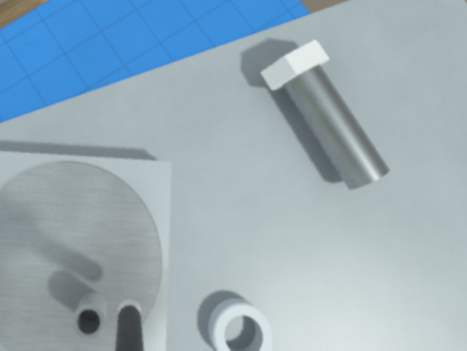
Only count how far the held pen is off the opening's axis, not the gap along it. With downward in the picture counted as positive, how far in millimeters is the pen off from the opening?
-4.6 mm

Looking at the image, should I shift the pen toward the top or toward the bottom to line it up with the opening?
Shift it toward the bottom of the image.

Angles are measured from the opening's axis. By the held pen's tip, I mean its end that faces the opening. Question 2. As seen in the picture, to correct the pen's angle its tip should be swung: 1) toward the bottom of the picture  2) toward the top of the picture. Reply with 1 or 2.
1

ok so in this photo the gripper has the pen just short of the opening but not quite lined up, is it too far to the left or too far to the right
too far to the right

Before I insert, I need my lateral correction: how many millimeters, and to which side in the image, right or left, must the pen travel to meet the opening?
16.8 mm, left

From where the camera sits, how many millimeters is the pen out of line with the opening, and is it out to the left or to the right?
16.8 mm, to the right
